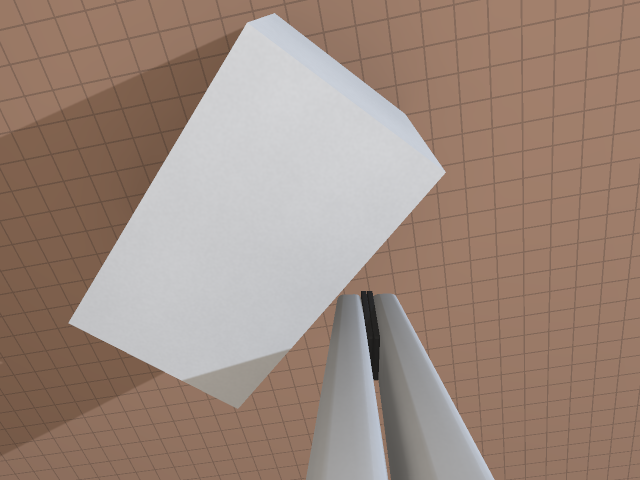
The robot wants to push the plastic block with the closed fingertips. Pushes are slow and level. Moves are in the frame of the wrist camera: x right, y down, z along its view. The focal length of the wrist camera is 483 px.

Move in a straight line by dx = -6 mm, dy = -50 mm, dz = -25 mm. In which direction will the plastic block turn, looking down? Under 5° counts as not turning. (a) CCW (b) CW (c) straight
a

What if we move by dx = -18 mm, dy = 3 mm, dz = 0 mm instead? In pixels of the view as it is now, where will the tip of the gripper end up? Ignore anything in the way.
(299, 323)

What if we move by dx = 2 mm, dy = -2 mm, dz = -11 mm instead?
(378, 309)

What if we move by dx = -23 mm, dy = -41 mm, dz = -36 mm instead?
(265, 124)

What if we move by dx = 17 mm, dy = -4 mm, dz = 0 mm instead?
(430, 297)

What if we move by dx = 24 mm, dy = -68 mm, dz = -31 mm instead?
(497, 0)
